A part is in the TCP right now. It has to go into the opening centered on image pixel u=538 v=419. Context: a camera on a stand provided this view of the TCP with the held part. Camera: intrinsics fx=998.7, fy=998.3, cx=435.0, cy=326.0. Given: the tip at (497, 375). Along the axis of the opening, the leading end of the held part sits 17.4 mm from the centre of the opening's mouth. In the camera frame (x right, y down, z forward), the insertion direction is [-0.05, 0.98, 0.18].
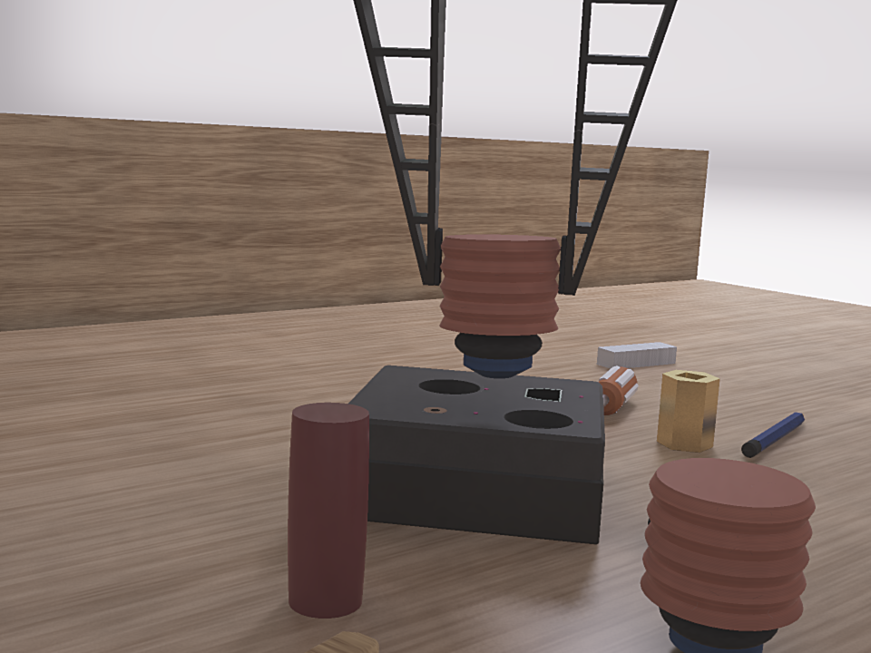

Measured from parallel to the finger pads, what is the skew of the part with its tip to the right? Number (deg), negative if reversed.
+2
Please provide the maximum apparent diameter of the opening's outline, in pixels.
69
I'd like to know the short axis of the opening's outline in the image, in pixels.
18
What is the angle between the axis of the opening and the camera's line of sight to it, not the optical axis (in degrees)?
75
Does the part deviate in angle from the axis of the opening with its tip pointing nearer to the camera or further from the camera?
Nearer
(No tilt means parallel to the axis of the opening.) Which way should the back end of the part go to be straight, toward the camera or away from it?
Toward the camera, by 2°.
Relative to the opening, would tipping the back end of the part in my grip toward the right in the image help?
Yes
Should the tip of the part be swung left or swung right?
It should be swung left.
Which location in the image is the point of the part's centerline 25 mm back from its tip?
(498, 315)
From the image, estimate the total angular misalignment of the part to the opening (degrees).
3
